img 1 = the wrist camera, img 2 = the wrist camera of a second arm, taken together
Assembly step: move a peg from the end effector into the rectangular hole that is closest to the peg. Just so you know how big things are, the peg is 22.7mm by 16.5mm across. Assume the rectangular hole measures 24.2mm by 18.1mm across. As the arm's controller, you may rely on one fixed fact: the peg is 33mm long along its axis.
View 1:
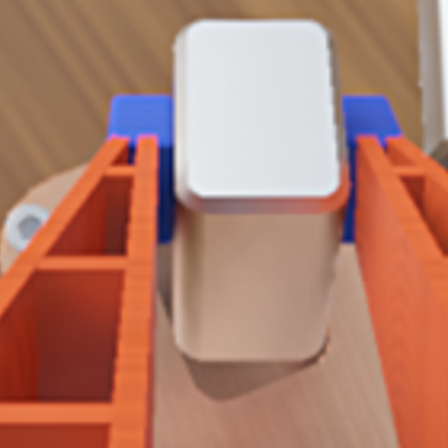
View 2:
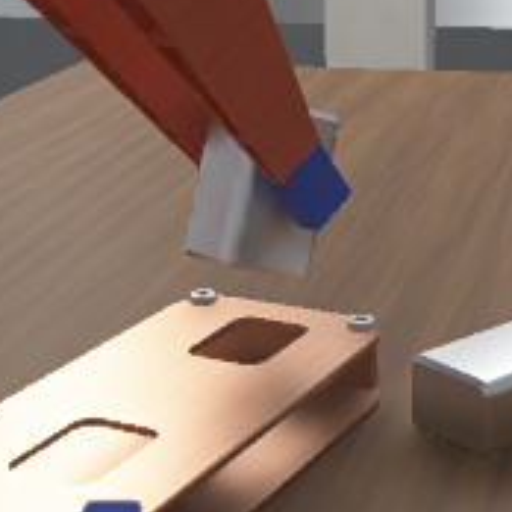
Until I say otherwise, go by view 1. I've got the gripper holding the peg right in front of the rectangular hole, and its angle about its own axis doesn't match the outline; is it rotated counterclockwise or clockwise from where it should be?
It's rotated 22° clockwise from where it should be.
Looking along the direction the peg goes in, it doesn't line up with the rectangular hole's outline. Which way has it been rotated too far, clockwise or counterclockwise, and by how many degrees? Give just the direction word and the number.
clockwise 22
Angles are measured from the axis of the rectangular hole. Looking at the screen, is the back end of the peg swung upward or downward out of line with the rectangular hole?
upward
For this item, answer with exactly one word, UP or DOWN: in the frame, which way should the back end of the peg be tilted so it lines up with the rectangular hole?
DOWN
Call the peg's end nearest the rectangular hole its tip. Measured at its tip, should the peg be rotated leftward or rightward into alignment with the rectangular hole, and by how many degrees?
Leftward, 3°
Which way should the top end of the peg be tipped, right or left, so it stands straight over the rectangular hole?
It should be tipped right.
